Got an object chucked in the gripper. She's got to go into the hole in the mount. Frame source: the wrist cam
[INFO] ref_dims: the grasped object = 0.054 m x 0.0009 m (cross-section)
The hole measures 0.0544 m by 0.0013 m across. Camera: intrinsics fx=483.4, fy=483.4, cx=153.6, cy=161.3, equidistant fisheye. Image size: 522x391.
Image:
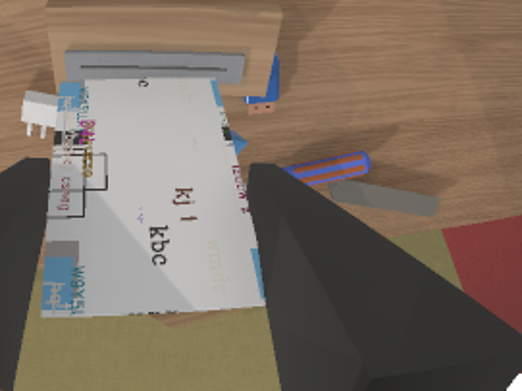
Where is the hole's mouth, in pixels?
(154, 68)
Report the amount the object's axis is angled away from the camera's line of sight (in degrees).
37.9
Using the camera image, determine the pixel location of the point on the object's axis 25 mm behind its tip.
(142, 129)
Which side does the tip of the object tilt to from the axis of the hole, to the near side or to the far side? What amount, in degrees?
0.1° to the near side
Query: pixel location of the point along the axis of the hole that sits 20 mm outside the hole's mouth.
(154, 103)
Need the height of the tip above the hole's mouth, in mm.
11.5
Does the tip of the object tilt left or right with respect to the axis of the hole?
left
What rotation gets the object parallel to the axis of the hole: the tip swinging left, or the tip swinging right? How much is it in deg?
4.3° right
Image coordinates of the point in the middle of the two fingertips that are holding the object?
(149, 179)
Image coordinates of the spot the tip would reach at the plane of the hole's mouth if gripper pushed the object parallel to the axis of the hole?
(139, 60)
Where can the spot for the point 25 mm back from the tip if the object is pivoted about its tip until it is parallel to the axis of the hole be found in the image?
(136, 128)
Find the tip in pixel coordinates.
(138, 79)
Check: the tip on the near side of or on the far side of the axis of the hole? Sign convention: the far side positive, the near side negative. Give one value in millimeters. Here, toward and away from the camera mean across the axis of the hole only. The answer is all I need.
-3.5
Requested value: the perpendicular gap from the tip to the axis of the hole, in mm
6.6
